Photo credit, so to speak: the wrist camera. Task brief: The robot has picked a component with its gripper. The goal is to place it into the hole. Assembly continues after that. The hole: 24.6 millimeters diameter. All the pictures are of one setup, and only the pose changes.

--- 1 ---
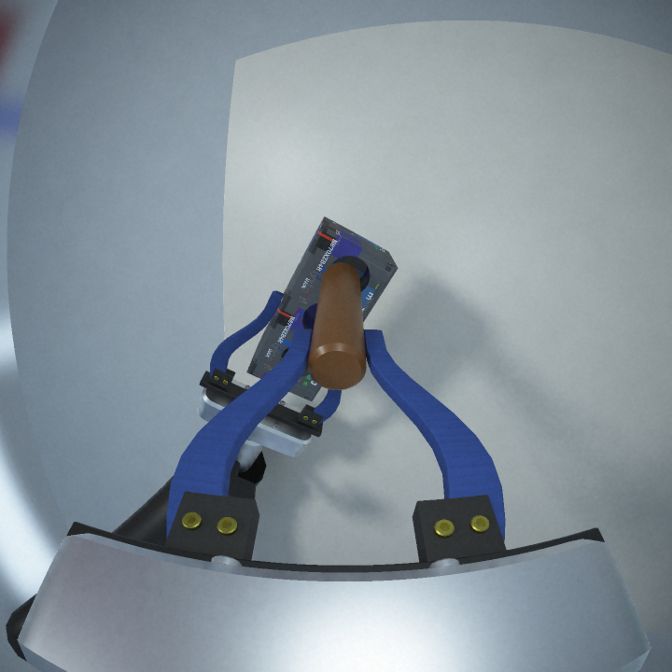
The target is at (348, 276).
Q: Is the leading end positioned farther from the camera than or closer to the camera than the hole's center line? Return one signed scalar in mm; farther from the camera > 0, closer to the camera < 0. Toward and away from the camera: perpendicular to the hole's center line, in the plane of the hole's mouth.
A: +0.8

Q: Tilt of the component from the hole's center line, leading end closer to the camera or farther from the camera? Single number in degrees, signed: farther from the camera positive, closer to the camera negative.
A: -4

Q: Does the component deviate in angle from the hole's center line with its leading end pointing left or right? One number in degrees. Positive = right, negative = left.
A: +1

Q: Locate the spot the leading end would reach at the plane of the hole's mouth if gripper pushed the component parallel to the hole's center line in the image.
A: (341, 277)

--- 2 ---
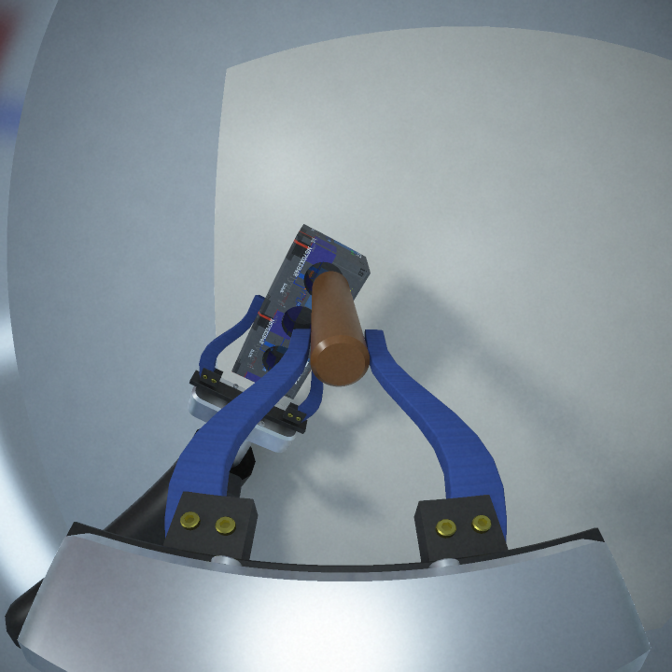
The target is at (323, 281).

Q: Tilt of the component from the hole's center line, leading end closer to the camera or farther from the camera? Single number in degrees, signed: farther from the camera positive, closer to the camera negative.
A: +2

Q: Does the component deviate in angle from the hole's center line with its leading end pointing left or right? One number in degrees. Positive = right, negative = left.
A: -4

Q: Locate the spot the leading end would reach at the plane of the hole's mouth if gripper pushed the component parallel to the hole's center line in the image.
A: (331, 281)

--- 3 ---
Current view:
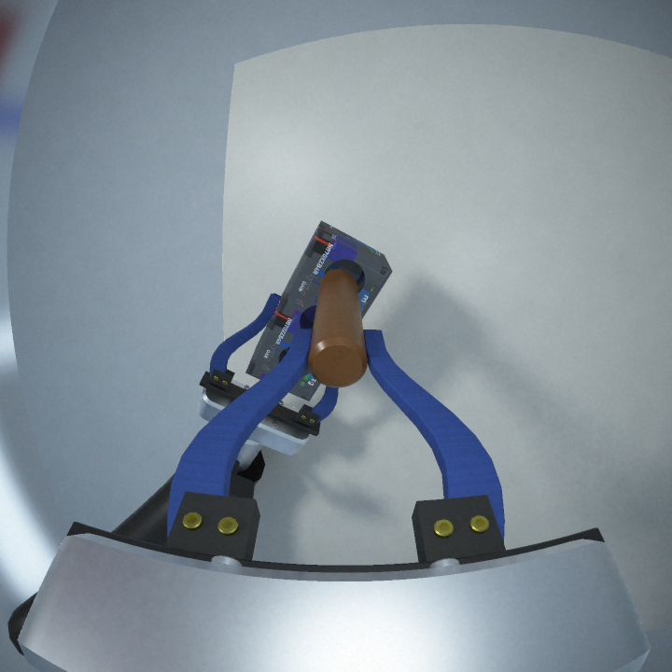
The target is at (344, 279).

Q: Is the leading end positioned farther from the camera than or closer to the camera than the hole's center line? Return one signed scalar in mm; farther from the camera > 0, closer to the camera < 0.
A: +1.6

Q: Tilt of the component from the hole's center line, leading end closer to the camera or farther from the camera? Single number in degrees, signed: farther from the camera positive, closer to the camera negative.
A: 0

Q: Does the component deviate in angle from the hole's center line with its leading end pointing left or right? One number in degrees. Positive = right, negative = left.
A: 0

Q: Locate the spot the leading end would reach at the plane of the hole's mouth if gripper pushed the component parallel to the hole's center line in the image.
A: (338, 281)

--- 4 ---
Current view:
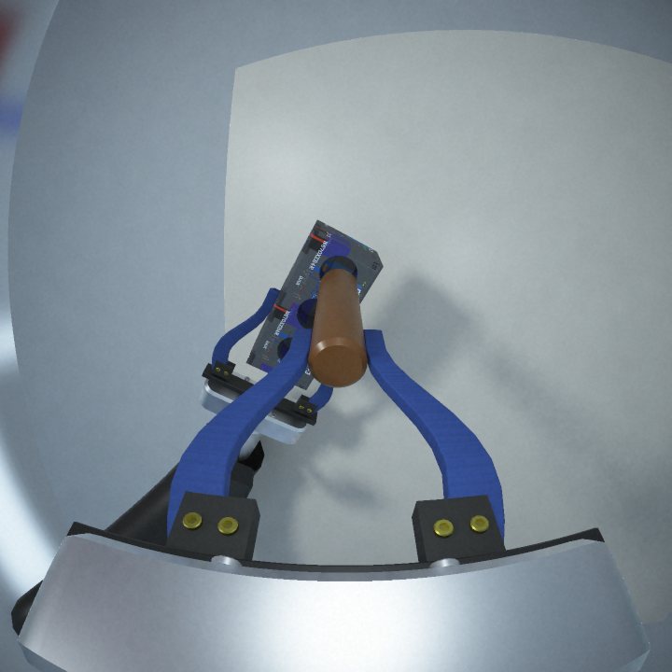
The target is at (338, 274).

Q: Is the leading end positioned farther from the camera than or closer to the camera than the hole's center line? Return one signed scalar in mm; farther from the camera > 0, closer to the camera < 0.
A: 0.0

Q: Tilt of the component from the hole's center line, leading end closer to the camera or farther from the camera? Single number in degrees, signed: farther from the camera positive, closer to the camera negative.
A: 0

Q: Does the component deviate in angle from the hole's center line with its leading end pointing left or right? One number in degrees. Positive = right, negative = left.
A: 0

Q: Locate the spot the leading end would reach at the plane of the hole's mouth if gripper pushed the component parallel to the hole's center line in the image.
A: (338, 274)

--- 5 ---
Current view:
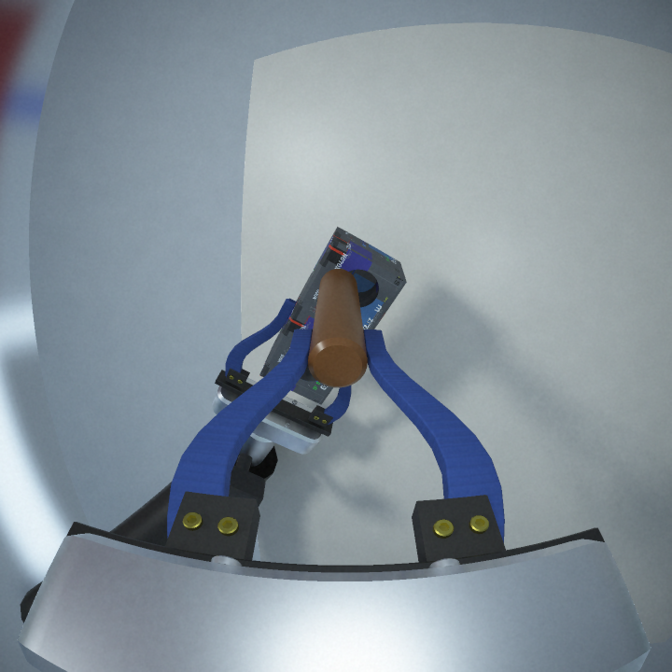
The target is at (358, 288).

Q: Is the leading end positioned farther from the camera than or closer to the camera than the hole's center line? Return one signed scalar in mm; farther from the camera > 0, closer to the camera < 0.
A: -2.7

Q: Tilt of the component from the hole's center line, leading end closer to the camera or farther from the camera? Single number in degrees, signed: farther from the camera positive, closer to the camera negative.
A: +2

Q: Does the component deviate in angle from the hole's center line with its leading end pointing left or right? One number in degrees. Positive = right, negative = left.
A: -4

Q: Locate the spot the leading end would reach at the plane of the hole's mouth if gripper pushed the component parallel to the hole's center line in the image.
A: (339, 282)

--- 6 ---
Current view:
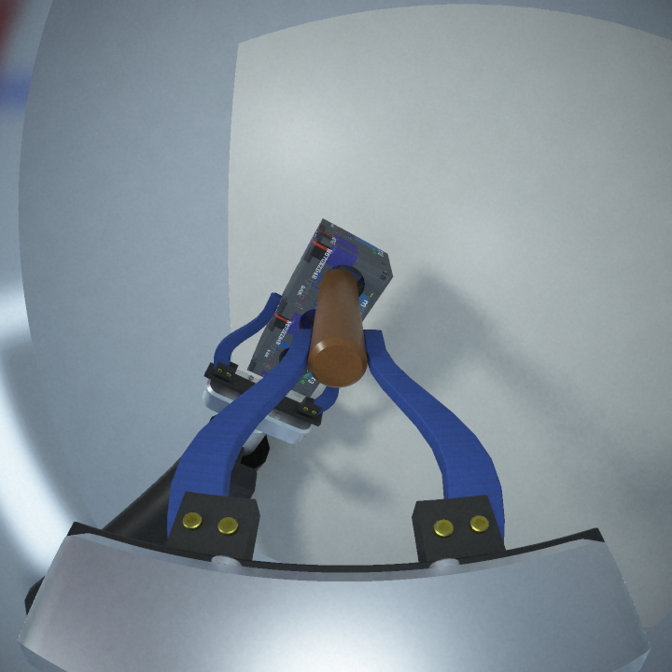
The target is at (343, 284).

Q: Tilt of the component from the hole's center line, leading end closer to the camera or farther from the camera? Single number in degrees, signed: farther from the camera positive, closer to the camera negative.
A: +6

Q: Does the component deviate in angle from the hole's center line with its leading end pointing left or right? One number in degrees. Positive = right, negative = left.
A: -2

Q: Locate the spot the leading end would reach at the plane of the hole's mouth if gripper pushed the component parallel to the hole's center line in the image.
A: (338, 284)

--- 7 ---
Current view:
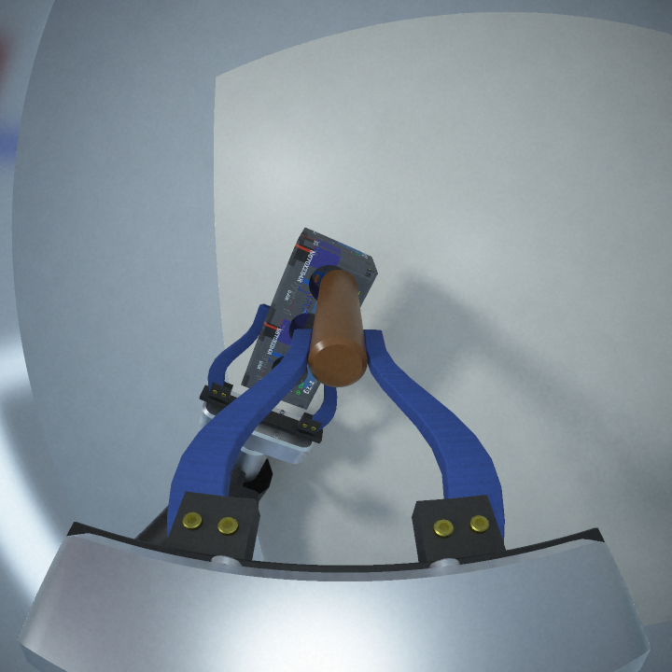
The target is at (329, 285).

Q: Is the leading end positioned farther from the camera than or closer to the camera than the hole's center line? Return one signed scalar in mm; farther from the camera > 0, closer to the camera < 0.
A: -0.4

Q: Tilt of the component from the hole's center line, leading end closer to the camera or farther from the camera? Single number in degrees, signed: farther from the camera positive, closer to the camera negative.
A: 0

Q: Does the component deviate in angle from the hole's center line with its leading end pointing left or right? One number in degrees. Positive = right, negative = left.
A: 0

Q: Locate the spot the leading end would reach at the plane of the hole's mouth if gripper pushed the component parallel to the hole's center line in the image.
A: (338, 285)

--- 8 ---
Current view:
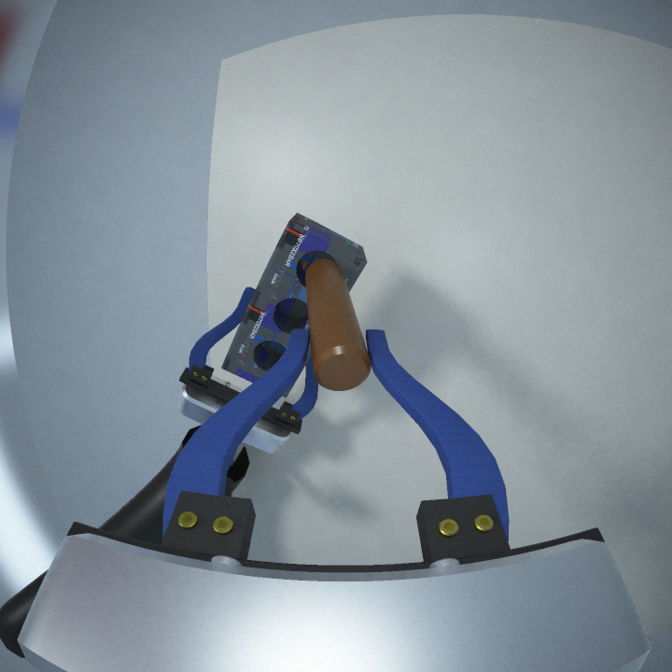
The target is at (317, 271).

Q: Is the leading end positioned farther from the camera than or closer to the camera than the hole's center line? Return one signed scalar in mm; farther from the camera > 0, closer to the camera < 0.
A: +1.0

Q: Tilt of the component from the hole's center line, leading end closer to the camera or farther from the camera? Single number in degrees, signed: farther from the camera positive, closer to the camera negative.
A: -5

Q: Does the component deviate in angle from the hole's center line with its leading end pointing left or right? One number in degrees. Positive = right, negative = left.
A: -8

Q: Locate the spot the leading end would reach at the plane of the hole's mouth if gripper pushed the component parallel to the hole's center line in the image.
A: (324, 273)
